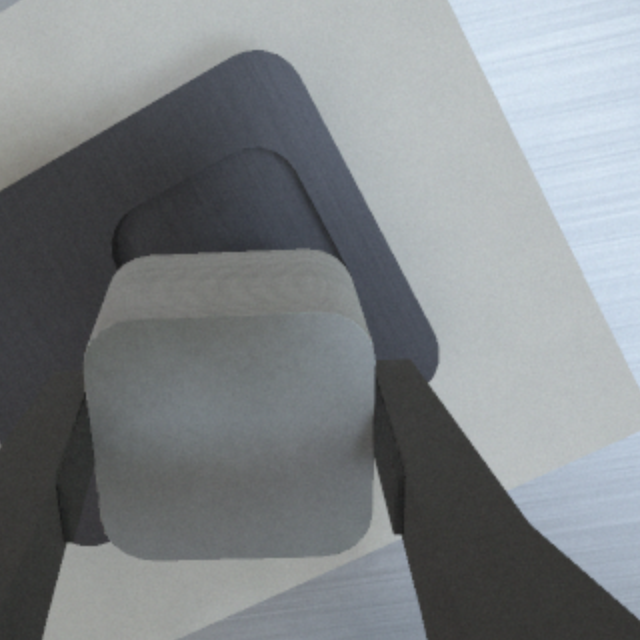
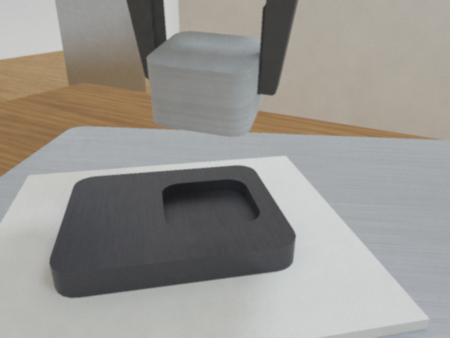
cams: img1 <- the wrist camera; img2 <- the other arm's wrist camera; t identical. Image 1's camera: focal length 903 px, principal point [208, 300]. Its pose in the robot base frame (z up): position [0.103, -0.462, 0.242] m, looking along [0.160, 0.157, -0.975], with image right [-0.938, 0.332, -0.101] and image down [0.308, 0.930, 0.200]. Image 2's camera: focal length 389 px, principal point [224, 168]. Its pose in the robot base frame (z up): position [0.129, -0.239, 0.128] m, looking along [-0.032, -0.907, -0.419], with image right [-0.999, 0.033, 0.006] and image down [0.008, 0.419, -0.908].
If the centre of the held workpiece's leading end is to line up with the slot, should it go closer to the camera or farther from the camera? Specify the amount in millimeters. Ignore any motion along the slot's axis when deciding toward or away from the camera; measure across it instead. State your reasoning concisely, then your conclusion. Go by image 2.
Leading end at [210, 108], slot at [208, 201]
Gap along the axis ≈ 56.4 mm
Pushed straight in, it lands at [211, 209]
Its miss has a component of 8.5 px closer to the camera
Scale that way ≈ 0.91 px/mm
Offset = 8.5 / 0.91 = 9.3 mm
=> Farther, 9.3 mm
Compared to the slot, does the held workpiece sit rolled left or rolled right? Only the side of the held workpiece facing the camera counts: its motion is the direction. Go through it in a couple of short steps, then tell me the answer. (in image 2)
Across its leading end, its midline runs from [166, 102] to [256, 115]
Matched to the slot, that would run from [162, 112] to [256, 104]
So it's rolled about 27° left
=> Left
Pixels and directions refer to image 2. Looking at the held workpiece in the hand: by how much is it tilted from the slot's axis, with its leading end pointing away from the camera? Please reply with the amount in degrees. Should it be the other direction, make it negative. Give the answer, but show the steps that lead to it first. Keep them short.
If it were straight, the held workpiece would be seen about 74° from end-on
It's seen about 63° from end-on
Its rear end leans 74 - 63 = 11° closer to the camera, so its leading end points farther from the camera
=> 11
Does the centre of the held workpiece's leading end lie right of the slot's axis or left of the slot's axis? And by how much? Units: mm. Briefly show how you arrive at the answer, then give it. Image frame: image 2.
Leading end at [210, 108], slot at [208, 201]
Gap along the axis ≈ 56.4 mm
Pushed straight in, it lands at [211, 209]
Its miss has a component of 2.5 px right
Scale that way ≈ 1.8 px/mm
Offset = 2.5 / 1.8 = 1.4 mm
=> Right, 1.4 mm
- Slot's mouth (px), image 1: [232, 271]
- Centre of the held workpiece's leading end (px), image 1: [233, 364]
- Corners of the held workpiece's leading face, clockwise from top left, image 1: [103, 256], [354, 246], [352, 463], [125, 469]
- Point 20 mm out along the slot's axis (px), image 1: [225, 285]
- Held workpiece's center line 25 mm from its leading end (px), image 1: [232, 432]
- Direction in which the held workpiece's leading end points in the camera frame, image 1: [0.03, -0.38, 0.92]
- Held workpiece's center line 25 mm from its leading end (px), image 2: [209, 58]
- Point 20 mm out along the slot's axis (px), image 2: [208, 169]
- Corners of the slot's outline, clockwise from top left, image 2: [160, 184], [242, 177], [265, 220], [166, 231]
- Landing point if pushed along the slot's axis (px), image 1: [249, 304]
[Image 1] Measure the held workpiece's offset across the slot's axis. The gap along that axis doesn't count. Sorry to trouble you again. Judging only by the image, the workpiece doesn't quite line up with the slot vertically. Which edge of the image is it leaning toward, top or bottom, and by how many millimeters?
Bottom, 8.4 mm
